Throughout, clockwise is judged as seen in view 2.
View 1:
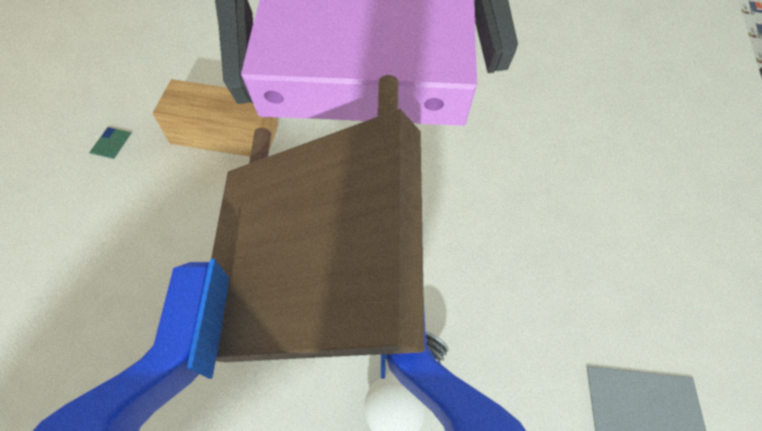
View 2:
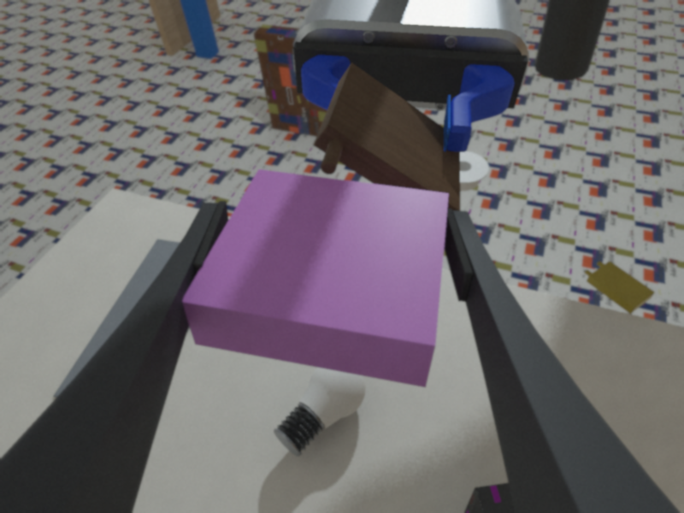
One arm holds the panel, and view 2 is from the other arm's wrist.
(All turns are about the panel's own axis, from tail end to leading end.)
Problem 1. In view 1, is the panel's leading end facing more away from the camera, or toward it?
away
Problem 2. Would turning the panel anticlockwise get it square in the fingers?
yes
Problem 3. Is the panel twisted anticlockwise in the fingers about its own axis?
no
